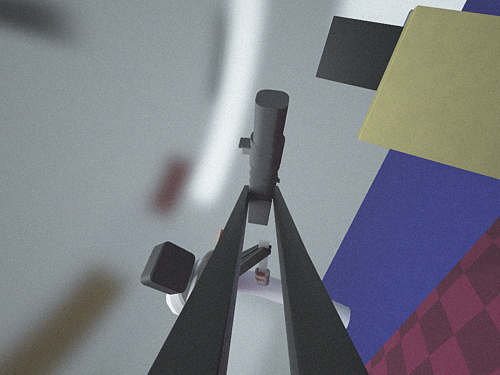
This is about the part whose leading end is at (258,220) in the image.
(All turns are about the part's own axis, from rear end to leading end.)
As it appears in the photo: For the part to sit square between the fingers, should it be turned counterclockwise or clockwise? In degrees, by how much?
7 degrees counterclockwise

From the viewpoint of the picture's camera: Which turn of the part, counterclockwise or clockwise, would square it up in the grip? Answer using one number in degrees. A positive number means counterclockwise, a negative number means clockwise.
7
